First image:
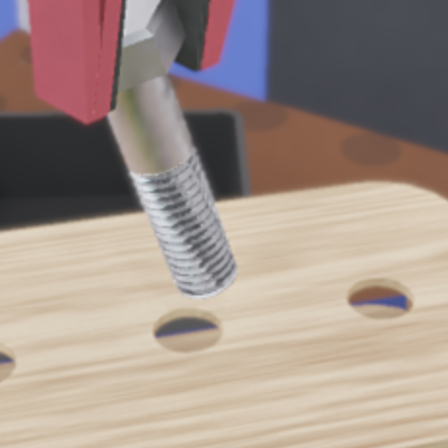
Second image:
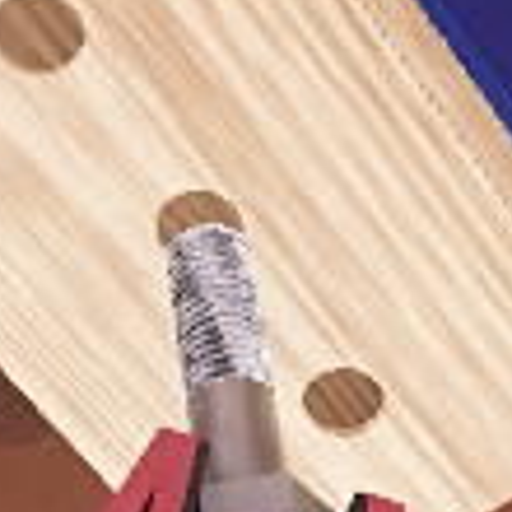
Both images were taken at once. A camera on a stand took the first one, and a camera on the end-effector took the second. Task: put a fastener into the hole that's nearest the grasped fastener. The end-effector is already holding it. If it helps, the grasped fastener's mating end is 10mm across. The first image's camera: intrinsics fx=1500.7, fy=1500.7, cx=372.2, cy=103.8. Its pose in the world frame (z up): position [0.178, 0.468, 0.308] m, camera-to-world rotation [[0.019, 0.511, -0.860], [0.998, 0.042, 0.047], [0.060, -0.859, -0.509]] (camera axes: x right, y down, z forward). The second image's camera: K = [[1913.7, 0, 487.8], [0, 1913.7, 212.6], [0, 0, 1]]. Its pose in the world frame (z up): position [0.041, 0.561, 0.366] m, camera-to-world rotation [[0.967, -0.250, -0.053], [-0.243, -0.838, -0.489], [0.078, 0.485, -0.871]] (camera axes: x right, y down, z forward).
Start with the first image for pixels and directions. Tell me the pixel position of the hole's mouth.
(188, 330)
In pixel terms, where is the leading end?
(207, 278)
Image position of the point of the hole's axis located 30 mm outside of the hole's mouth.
(187, 170)
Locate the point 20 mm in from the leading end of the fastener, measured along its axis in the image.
(168, 176)
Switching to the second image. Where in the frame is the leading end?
(207, 252)
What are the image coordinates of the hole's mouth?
(199, 229)
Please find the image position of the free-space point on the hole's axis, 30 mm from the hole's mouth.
(185, 362)
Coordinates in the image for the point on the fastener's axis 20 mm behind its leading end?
(226, 377)
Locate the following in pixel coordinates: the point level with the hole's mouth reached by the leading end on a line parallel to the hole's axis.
(212, 202)
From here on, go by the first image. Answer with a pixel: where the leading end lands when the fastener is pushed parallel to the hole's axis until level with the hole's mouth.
(207, 342)
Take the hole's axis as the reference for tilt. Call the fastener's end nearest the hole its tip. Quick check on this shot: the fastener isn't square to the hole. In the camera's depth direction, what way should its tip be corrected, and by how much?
Toward the camera, 3°
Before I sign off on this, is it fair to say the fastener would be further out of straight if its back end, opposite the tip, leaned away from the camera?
No
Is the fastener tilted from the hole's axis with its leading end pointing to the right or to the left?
right
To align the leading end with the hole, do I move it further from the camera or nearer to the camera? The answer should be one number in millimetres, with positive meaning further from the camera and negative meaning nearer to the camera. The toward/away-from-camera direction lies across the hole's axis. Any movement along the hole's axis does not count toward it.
3.0
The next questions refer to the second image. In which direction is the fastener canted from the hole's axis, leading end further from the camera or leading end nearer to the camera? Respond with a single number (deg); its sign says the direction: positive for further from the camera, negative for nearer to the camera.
-13
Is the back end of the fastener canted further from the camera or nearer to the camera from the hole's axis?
further
